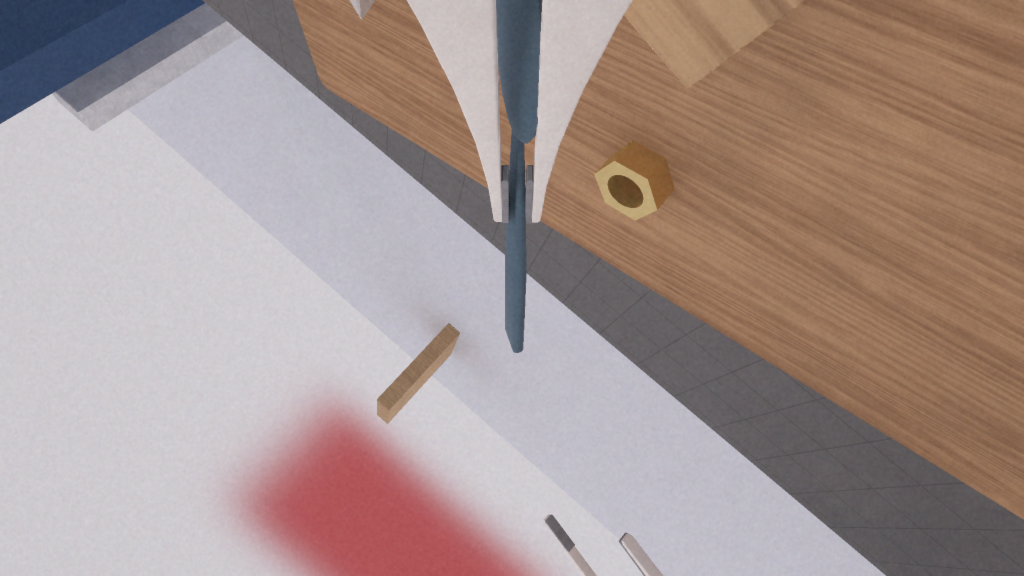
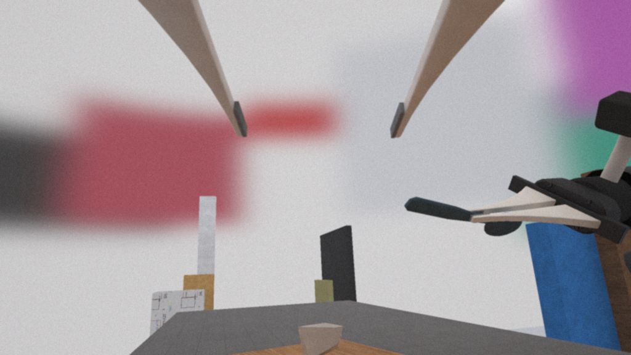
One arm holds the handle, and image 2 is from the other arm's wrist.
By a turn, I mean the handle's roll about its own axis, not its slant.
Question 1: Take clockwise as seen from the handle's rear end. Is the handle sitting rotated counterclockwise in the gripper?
Yes
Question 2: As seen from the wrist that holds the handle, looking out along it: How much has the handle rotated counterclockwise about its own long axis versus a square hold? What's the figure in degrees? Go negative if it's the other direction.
17
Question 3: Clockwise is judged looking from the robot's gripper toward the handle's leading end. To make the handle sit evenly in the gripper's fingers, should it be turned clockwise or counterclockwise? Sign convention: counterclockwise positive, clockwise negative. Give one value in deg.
-17
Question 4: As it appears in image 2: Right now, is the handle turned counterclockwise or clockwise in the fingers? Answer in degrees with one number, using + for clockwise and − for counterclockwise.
17
